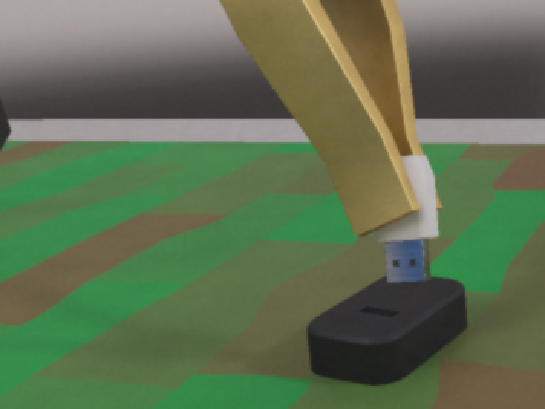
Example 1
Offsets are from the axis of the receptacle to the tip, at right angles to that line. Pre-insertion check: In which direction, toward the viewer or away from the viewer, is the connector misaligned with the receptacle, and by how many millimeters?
Toward the viewer, 9.9 mm

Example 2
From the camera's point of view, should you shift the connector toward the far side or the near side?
The far side

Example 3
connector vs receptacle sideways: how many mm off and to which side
9.4 mm, right

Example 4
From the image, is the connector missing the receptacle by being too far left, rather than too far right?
No

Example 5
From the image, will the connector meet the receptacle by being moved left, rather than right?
Yes

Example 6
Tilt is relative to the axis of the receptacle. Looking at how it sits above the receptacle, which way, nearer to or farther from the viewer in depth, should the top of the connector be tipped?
Toward the viewer
